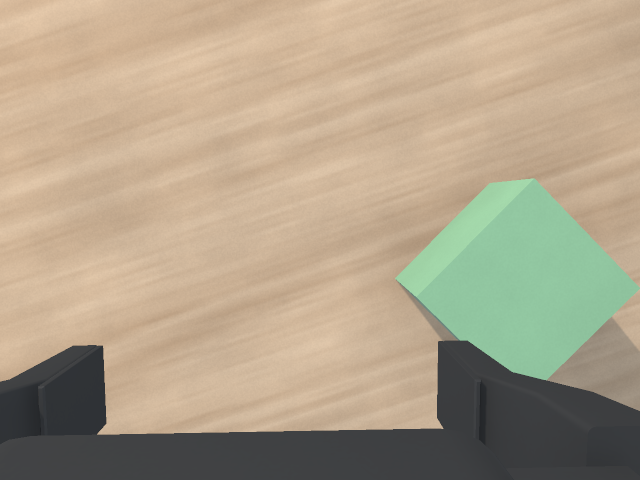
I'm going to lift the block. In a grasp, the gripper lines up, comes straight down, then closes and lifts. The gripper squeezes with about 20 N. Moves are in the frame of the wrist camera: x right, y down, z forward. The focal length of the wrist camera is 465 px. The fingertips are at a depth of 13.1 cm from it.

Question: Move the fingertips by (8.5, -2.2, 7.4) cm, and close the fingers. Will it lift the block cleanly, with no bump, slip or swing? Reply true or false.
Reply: true

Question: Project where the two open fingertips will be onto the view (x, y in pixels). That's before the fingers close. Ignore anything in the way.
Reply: (377, 281) and (585, 279)

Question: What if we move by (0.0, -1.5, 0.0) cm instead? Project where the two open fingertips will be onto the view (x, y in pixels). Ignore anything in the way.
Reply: (105, 329) and (437, 325)

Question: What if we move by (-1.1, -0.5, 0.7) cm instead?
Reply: (80, 358) and (396, 354)

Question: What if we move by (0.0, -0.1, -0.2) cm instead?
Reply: (101, 382) and (439, 377)

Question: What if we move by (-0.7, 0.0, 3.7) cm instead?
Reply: (133, 352) and (391, 348)
